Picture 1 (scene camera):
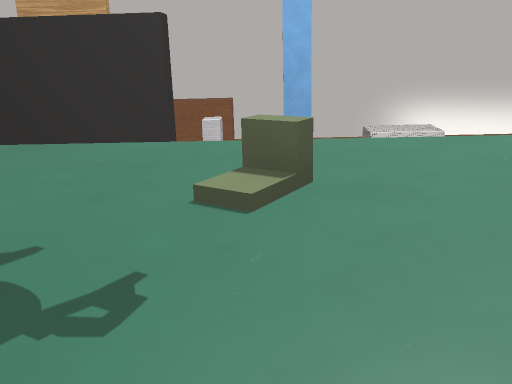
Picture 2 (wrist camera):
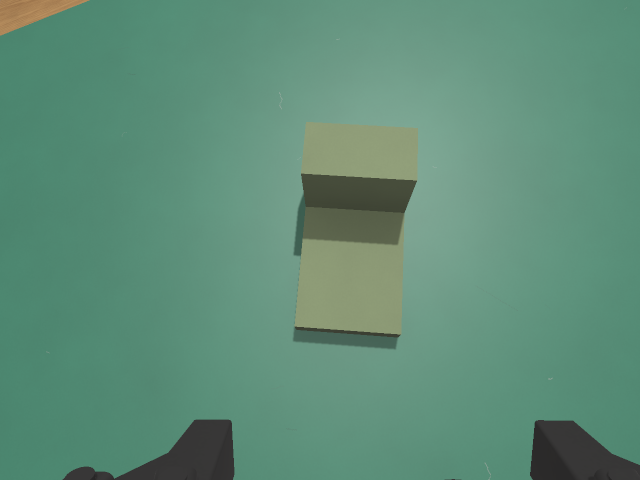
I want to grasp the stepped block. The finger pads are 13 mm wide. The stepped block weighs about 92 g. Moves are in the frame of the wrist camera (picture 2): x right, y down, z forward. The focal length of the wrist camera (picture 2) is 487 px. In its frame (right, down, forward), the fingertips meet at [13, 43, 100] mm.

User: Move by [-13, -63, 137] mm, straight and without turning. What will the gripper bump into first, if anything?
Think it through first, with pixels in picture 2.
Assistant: Path of the gripper's tip: [381, 448] to [318, 197]
Height above the table: 135 mm to 24 mm
After 138 mm, a finger hits the stepped block at [403, 192].
Answer: The stepped block

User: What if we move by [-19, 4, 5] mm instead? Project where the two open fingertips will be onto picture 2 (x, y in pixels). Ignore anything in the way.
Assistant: [149, 454] and [431, 455]

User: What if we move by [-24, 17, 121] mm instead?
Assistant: [227, 372] and [362, 372]

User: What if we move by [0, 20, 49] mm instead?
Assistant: [261, 445] and [461, 445]

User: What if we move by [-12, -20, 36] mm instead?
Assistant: [214, 322] and [433, 321]
